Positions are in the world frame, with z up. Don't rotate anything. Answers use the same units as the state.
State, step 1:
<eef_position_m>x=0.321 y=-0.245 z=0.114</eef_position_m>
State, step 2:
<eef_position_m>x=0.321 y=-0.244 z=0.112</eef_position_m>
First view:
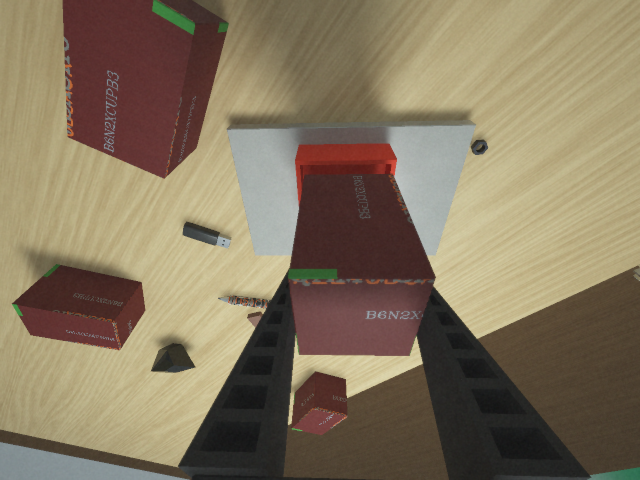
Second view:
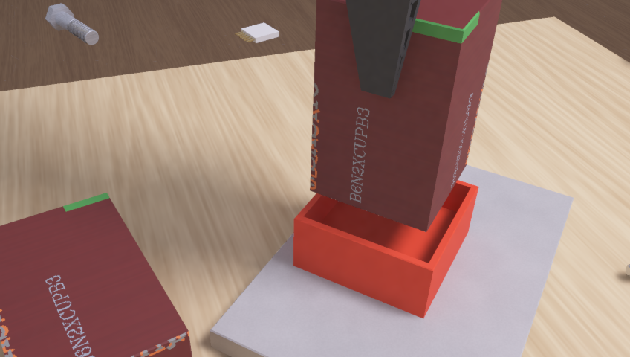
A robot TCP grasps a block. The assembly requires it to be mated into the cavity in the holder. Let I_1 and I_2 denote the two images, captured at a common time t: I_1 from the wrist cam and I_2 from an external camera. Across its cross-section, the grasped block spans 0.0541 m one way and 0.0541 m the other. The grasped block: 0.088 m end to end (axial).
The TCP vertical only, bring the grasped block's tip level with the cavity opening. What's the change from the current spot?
x=0.000 y=0.000 z=-0.012
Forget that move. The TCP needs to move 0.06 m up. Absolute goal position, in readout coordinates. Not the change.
x=0.321 y=-0.244 z=0.172
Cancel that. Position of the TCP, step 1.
x=0.321 y=-0.245 z=0.114
